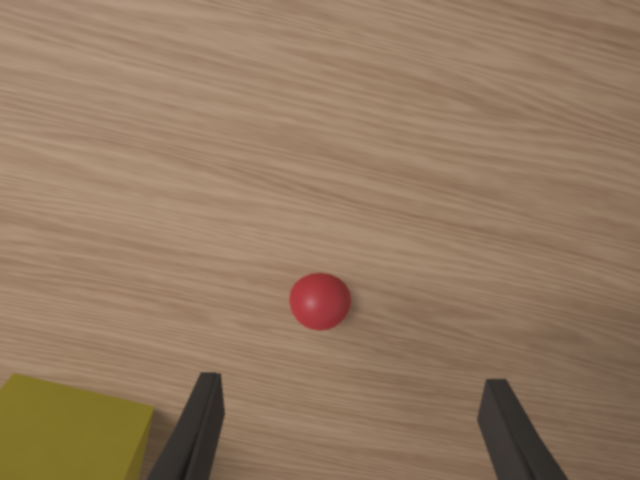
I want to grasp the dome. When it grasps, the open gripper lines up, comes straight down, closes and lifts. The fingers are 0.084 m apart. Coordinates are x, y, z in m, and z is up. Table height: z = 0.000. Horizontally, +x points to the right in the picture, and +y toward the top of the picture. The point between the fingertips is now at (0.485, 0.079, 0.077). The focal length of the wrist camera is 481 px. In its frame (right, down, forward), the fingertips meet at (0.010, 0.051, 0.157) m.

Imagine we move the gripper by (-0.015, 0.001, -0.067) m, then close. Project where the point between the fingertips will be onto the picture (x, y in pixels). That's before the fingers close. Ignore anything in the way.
(313, 285)

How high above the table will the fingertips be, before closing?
0.011 m

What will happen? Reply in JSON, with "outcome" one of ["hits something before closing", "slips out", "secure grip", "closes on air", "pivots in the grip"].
{"outcome": "slips out"}

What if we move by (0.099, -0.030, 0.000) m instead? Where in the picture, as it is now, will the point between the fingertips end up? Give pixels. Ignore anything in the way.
(632, 463)

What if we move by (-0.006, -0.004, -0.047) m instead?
(332, 319)

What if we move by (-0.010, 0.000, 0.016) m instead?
(321, 437)

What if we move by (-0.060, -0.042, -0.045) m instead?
(212, 390)

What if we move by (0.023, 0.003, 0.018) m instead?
(432, 437)

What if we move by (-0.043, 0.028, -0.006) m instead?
(215, 313)

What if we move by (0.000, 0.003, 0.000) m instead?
(352, 389)
